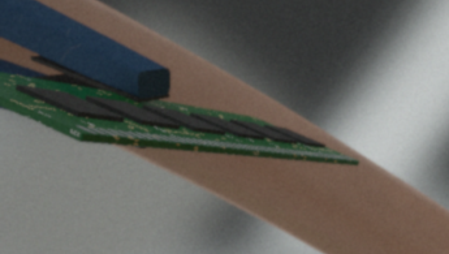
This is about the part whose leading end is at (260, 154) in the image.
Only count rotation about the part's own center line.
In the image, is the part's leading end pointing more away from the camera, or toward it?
Toward

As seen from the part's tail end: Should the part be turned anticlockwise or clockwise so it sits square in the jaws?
Clockwise

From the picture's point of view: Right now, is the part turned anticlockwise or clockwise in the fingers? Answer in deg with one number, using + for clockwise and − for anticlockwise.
16

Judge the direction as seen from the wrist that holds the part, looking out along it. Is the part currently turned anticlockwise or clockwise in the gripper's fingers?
Anticlockwise

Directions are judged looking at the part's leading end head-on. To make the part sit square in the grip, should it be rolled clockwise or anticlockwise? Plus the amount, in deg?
Anticlockwise, 16°
